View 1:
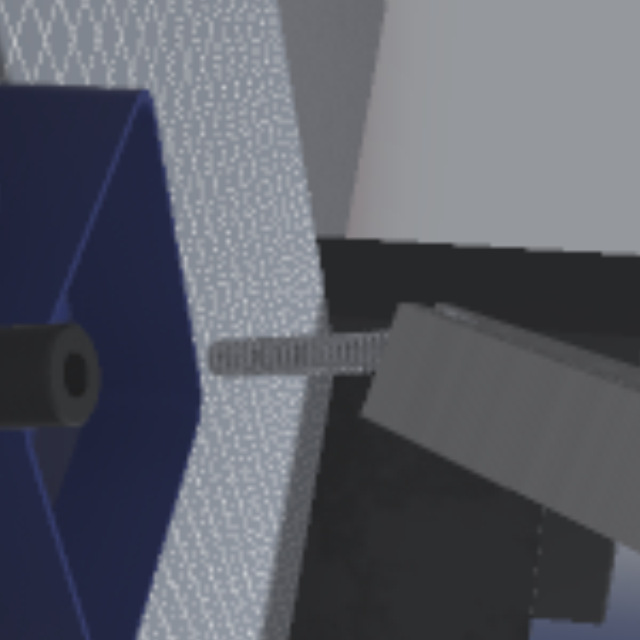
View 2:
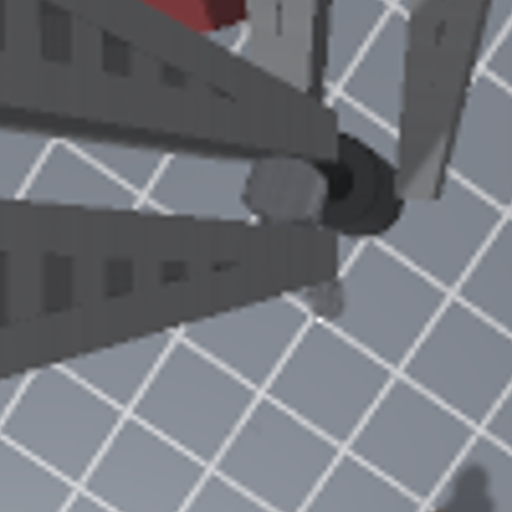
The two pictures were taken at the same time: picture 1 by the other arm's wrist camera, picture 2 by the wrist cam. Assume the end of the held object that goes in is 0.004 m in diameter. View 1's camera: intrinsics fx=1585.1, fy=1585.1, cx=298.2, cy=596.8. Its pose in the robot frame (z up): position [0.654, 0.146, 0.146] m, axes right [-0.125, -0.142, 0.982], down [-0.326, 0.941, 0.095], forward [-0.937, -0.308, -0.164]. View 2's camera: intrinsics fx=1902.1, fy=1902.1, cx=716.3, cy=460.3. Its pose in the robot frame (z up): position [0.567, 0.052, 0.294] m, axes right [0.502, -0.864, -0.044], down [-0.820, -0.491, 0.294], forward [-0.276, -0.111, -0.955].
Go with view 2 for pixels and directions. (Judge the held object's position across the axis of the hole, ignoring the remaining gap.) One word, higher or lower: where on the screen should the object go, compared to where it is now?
higher

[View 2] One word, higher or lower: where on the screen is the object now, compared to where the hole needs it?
lower

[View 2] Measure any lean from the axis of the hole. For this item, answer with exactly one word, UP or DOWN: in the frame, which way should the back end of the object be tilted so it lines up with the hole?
DOWN

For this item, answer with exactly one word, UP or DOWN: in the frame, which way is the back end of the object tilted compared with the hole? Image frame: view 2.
UP
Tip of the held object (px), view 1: (218, 358)
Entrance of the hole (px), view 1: (75, 374)
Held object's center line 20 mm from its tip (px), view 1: (368, 352)
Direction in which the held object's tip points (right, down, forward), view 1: [-0.75, -0.07, 0.66]
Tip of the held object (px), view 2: (327, 302)
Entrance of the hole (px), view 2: (330, 179)
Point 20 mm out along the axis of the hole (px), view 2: (303, 165)
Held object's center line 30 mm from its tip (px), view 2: (284, 191)
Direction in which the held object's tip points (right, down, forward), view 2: [-0.08, 0.24, 0.97]
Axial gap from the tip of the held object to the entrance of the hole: 0.0097 m
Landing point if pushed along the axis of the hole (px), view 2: (339, 302)
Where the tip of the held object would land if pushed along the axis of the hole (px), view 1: (137, 362)
